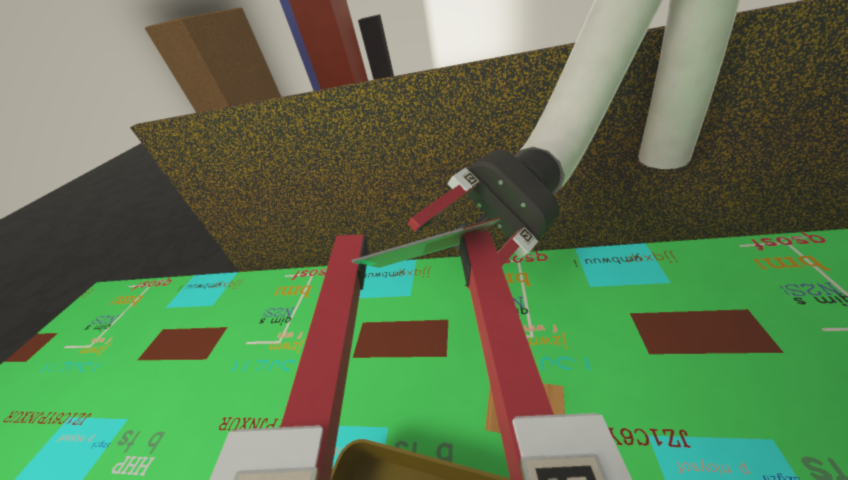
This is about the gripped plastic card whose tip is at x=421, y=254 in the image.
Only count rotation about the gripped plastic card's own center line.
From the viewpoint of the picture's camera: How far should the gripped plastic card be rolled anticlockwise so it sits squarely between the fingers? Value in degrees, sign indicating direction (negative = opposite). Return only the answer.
-15
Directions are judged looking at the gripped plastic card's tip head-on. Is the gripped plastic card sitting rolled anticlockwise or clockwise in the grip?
clockwise
